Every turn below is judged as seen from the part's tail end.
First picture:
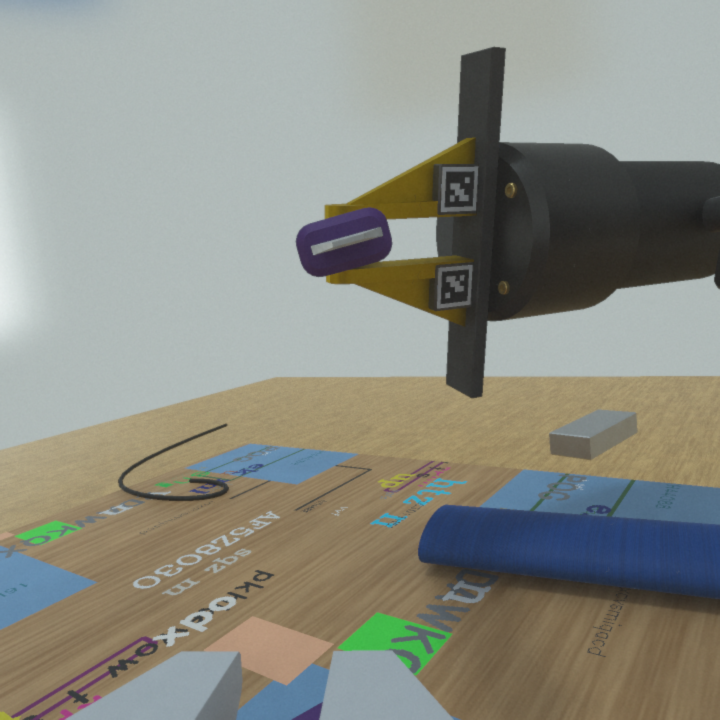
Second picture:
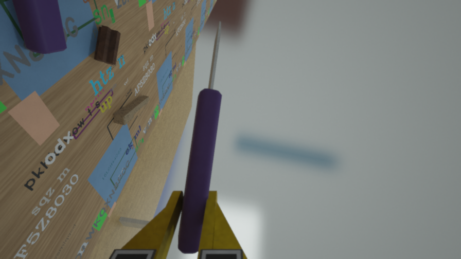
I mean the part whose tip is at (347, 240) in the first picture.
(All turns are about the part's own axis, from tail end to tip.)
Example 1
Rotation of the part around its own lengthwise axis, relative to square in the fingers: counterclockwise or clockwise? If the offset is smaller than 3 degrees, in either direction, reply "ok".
Clockwise
